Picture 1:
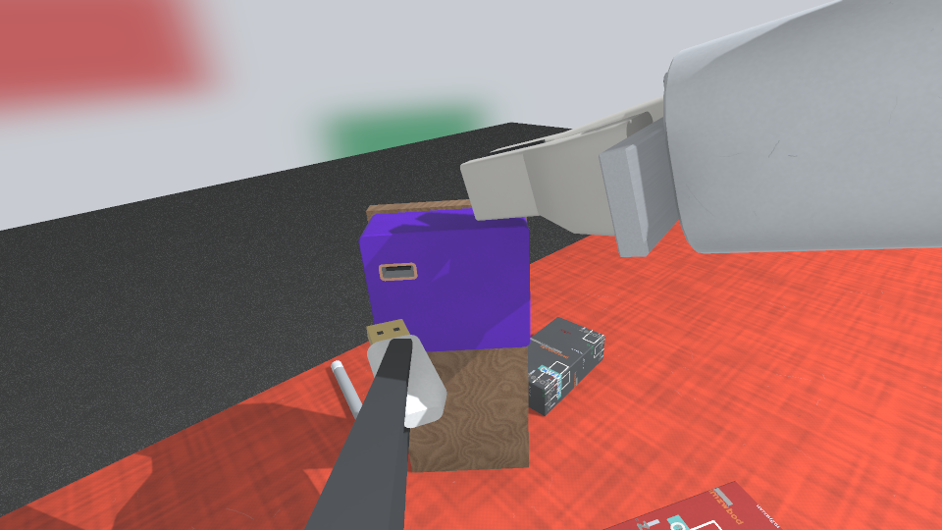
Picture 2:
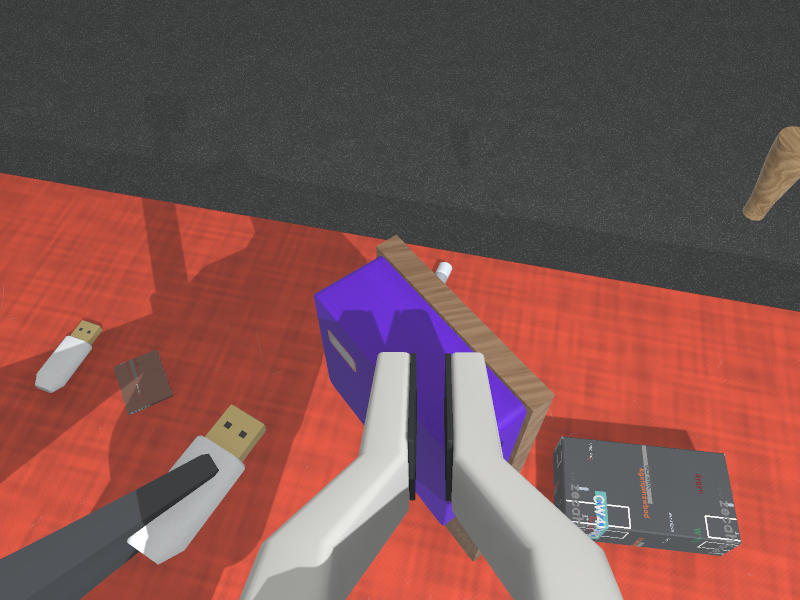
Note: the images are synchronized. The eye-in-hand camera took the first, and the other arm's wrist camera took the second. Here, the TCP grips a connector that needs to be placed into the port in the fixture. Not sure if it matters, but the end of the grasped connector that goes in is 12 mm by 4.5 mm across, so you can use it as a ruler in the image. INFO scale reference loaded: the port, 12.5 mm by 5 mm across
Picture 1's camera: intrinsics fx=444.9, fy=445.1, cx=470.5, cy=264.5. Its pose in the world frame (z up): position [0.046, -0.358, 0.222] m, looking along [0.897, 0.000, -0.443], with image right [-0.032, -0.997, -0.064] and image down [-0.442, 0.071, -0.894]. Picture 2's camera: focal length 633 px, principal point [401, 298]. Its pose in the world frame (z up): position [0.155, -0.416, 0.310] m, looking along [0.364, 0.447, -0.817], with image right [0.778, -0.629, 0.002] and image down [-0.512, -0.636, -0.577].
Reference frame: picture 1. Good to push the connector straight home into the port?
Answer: Not yet. Tilt the connector's rear end 21° left and 9° farther from the camera, pivoting on its tip. Roll it 4° counterclockwise, as seen from its rear end. Move the connector 0.002 m left and 0.004 m closer to the camera. Then slide it straight in.
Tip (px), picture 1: [385, 327]
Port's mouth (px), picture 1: [398, 271]
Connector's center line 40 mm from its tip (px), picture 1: [419, 407]
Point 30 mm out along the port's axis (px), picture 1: [384, 313]
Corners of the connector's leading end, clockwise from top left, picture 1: [366, 326], [402, 318], [403, 329], [367, 337]
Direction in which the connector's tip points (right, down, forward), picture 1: [-0.38, -0.39, 0.84]
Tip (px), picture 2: [249, 416]
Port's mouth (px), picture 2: [342, 350]
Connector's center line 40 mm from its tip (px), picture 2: [152, 540]
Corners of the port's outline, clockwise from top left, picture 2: [329, 332], [353, 361], [354, 369], [331, 341]
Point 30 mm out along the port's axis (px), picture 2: [254, 405]
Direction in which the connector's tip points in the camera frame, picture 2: [0.51, -0.71, 0.49]
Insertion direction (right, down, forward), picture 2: [0.80, -0.49, 0.35]
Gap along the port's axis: 0.033 m
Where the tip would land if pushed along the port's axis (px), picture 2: [342, 357]
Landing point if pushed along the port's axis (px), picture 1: [399, 280]
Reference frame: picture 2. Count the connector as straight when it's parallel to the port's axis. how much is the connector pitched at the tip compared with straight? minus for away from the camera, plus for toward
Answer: -11°
